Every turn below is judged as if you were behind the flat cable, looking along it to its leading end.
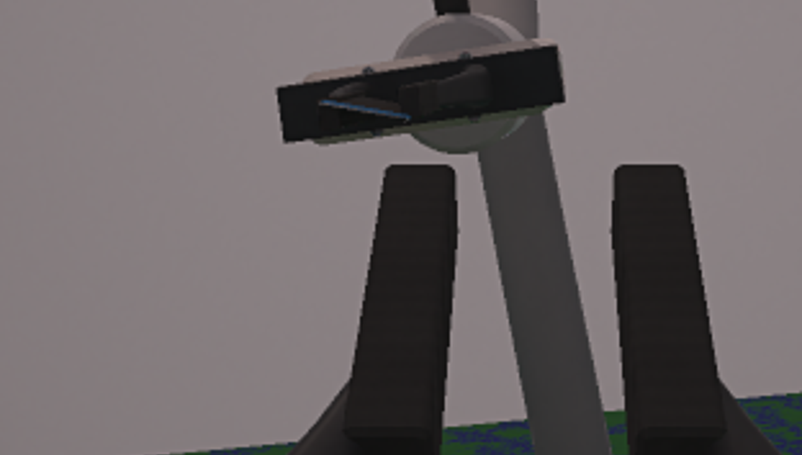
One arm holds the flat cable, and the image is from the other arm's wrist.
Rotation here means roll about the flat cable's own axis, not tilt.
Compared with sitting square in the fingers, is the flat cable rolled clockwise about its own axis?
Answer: No

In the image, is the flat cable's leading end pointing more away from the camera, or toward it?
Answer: Toward

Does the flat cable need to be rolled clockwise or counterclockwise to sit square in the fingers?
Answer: Clockwise
